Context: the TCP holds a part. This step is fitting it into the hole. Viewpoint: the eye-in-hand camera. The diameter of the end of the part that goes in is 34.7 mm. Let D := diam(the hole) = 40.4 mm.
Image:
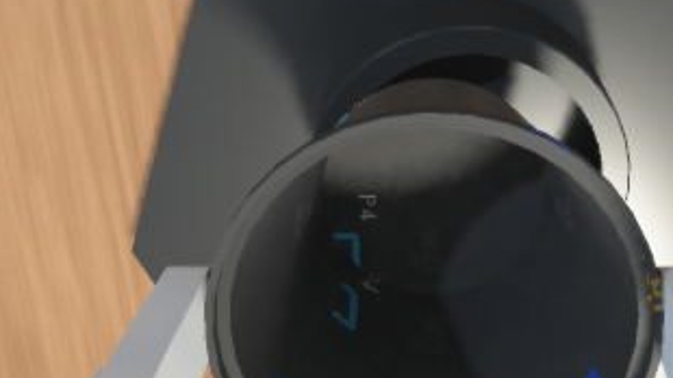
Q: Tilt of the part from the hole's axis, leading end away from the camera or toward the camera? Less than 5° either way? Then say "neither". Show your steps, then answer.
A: If it were straight, the part would be seen about 27° from end-on
It's seen about 25° from end-on
Its tail end leans 27 - 25 = 2° toward the camera, so its leading end points away from the camera
Answer: neither

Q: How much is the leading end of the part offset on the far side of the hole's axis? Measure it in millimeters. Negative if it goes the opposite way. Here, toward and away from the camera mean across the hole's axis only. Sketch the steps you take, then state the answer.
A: Leading end at (433, 189), hole at (469, 181)
Gap along the axis ≈ 2.8 mm
Pushed straight in, it lands at (433, 181)
Its miss has a component of 3.1 px toward the camera
Scale that way ≈ 6.07 px/mm
Offset = 3.1 / 6.07 = 0.5 mm
Answer: -0.5
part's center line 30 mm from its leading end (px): (434, 297)
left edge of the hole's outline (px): (336, 192)
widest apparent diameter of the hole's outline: 267 px
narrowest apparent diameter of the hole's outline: 243 px
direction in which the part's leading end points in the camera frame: [0.00, -0.22, 0.98]
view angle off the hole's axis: 27°
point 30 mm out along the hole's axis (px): (483, 292)
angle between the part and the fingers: 0°
